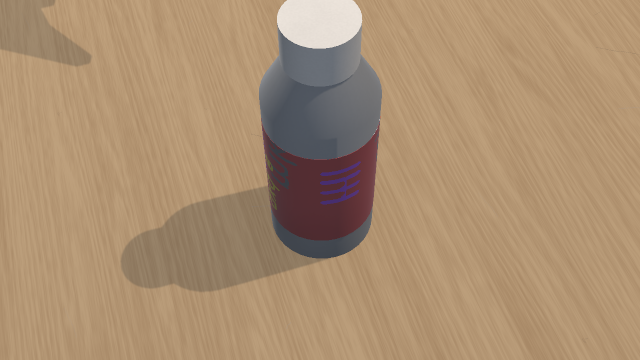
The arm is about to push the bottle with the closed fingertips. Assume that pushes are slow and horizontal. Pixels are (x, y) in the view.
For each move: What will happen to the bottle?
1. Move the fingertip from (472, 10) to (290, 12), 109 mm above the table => It starts to tip over.
